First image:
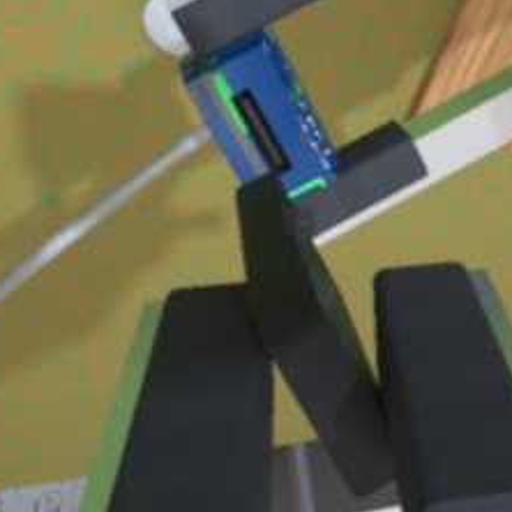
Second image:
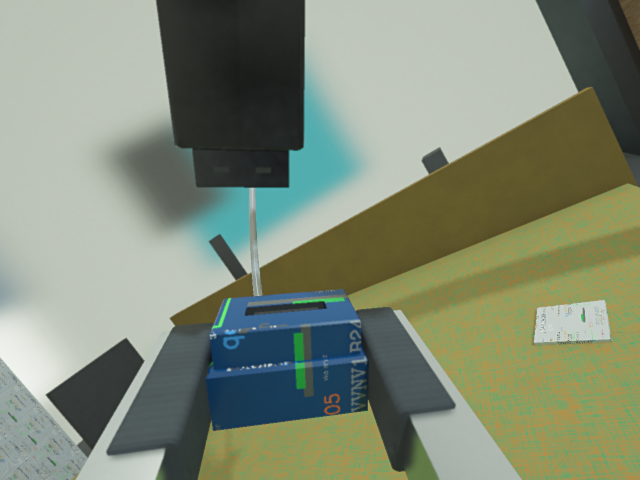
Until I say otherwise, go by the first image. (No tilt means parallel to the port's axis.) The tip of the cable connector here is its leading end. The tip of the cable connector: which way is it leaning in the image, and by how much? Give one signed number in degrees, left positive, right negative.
4°
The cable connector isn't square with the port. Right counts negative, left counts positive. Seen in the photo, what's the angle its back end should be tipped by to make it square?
4°
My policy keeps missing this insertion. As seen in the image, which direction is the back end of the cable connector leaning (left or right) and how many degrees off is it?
Right, 4 degrees
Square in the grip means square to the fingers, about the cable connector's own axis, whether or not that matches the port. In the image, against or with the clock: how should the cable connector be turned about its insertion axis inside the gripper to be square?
with the clock
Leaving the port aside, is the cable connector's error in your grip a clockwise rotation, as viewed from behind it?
No
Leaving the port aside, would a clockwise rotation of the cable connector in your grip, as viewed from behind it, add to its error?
No
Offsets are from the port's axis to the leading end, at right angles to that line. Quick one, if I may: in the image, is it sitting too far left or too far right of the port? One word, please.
right
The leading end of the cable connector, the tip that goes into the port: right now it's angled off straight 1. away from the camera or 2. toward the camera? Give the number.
1
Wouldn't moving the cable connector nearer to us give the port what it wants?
Yes
